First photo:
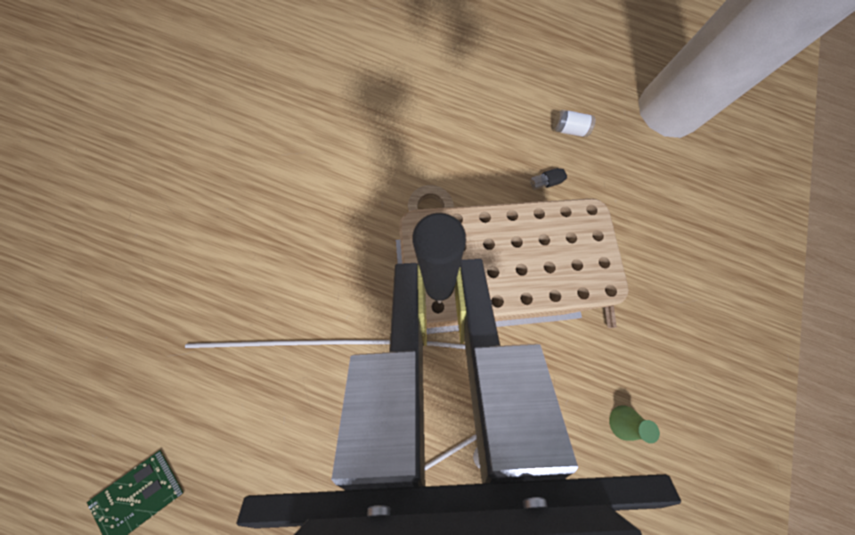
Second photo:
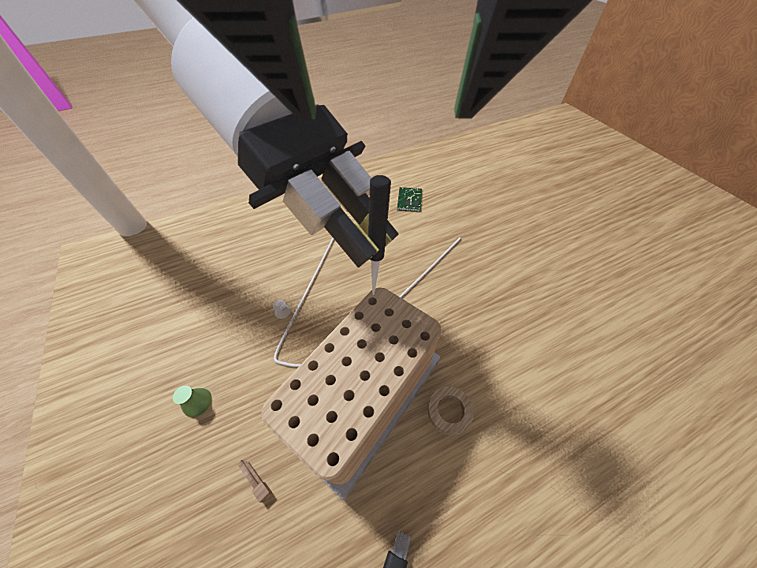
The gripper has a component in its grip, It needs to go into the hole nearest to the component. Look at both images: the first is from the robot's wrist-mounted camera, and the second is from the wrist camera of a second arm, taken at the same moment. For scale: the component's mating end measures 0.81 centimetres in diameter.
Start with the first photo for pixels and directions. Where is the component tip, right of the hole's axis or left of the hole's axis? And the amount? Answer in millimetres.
left, 0.1 mm
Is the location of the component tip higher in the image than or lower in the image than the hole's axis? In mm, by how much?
higher, 1.7 mm
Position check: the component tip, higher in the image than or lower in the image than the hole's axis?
higher
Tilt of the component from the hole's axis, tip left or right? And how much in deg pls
right, 5°
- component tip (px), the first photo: x=439, y=301
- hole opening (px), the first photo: x=437, y=306
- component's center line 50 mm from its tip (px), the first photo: x=439, y=286
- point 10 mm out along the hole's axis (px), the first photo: x=439, y=305
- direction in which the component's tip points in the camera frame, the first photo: [0.03, 0.23, 0.97]
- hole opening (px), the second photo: x=372, y=301
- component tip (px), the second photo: x=373, y=294
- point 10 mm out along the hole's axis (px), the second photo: x=372, y=295
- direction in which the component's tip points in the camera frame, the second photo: [-0.06, 0.63, 0.77]
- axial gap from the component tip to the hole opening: 13.4 mm
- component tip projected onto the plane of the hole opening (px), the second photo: x=373, y=302
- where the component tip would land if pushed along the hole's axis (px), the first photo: x=437, y=304
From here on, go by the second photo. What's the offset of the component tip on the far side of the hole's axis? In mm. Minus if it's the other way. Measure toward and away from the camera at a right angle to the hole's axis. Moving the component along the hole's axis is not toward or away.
-1.2
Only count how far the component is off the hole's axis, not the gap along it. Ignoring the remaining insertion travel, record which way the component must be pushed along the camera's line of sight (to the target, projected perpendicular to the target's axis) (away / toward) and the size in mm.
Away, 1.2 mm
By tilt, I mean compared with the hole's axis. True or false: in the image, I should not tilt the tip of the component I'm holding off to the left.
True
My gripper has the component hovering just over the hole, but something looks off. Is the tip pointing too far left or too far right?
Too far left.
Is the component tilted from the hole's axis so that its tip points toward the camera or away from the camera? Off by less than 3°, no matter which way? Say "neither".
toward
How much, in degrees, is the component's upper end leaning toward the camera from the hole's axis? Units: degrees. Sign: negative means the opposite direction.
-4
